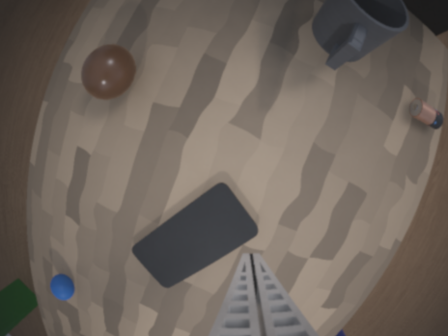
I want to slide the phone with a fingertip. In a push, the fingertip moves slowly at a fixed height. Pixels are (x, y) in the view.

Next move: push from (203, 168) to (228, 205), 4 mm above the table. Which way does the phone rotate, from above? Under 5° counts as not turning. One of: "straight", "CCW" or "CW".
CW
